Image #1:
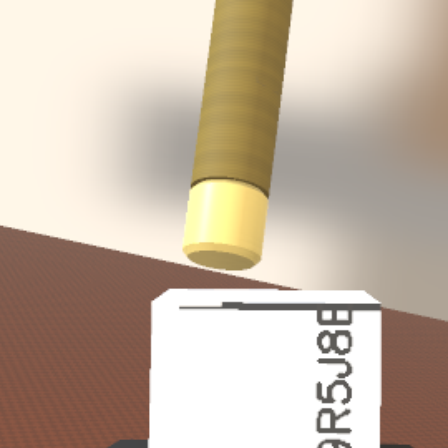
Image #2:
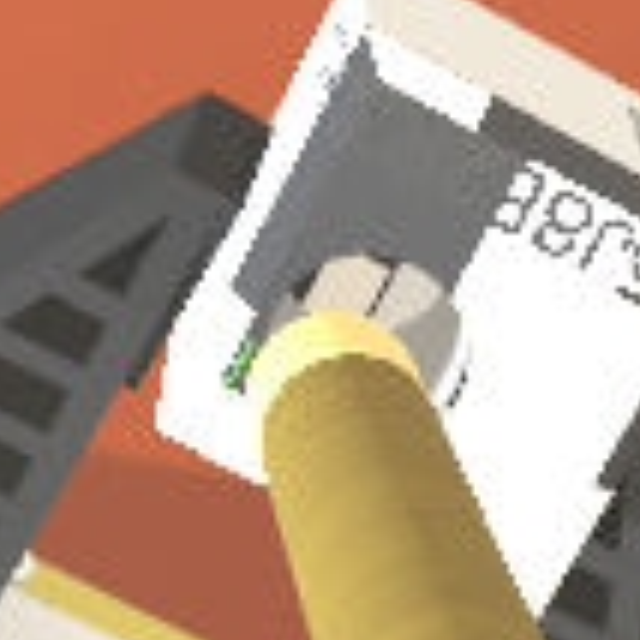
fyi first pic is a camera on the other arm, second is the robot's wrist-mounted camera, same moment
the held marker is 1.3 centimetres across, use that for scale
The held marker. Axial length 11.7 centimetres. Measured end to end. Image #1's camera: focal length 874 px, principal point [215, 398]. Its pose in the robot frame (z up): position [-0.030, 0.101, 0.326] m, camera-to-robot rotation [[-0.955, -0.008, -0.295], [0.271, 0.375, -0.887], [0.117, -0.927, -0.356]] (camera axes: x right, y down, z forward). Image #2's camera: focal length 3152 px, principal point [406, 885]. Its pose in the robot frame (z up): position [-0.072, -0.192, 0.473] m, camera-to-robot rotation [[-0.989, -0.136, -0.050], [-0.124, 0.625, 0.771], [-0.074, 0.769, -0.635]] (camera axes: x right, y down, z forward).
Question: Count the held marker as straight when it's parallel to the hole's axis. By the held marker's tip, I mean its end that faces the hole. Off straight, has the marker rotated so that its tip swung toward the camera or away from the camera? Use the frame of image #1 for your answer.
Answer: Toward the camera
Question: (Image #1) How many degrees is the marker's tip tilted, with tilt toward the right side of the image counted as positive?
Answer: -6.1°
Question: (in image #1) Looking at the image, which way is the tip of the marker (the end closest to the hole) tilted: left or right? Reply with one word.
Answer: left
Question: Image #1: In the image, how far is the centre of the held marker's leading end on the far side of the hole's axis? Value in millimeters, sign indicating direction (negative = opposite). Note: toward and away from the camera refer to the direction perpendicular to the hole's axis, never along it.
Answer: -2.1
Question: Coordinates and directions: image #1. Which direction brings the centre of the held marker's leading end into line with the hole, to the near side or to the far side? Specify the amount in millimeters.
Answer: far side, 2.1 mm
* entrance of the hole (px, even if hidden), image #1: [231, 302]
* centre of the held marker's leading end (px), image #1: [220, 260]
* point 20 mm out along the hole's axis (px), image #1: [234, 182]
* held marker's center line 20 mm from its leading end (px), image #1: [235, 143]
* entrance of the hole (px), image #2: [366, 355]
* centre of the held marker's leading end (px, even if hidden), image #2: [331, 393]
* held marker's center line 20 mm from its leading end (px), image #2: [363, 478]
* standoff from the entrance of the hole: 6.4 mm
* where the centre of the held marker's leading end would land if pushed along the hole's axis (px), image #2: [332, 368]
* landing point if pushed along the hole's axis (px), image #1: [220, 299]
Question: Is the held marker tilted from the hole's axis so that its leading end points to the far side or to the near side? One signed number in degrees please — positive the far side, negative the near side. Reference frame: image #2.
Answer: 0.2
